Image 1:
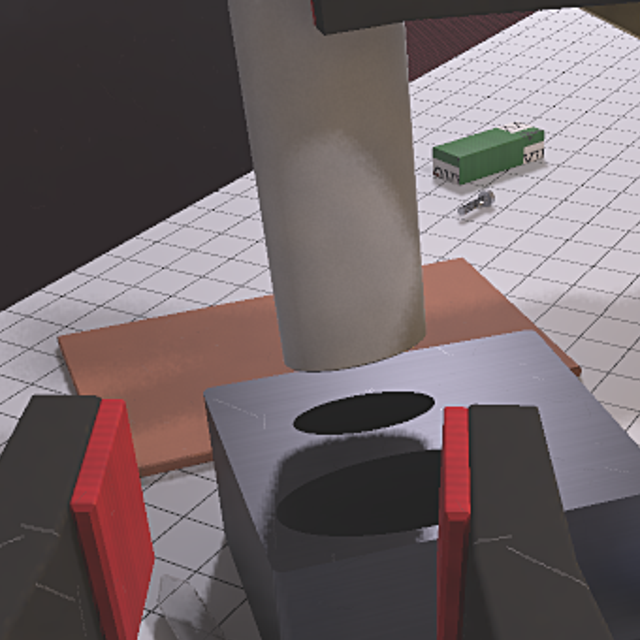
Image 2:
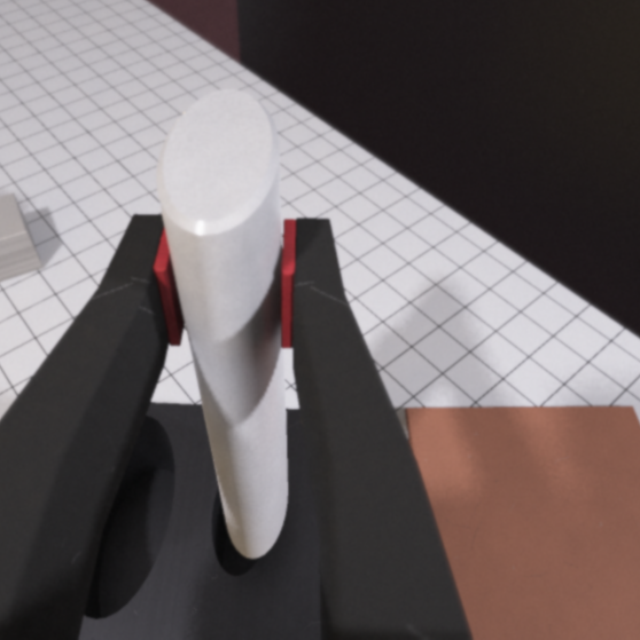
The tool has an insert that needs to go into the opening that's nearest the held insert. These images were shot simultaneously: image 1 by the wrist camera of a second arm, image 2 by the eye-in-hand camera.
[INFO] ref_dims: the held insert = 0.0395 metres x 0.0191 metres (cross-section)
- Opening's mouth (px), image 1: [364, 412]
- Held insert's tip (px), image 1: [356, 350]
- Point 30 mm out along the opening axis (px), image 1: [358, 310]
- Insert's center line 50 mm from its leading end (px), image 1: [335, 167]
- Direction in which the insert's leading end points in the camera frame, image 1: [0.07, 0.77, 0.64]
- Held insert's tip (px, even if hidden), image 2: [256, 494]
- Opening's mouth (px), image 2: [242, 512]
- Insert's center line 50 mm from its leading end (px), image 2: [246, 404]
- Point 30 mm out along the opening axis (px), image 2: [236, 473]
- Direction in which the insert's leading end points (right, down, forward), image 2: [0.00, 0.68, 0.73]
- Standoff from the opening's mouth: 16.0 mm
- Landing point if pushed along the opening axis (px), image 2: [258, 513]
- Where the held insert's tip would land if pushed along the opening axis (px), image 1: [359, 402]
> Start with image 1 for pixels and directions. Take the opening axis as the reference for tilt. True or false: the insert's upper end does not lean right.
true
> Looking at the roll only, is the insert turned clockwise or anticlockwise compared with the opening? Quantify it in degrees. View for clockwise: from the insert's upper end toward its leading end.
Anticlockwise, 2°
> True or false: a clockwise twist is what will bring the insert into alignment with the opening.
True
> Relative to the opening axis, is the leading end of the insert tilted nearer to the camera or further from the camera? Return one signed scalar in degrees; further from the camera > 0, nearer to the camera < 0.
2
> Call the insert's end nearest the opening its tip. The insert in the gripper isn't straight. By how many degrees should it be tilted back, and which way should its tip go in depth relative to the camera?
2°, tip toward the camera
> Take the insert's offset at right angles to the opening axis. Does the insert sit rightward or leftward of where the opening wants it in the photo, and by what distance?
Leftward, 1.2 mm
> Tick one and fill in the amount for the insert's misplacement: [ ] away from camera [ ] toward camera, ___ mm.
Away from camera, 5.2 mm
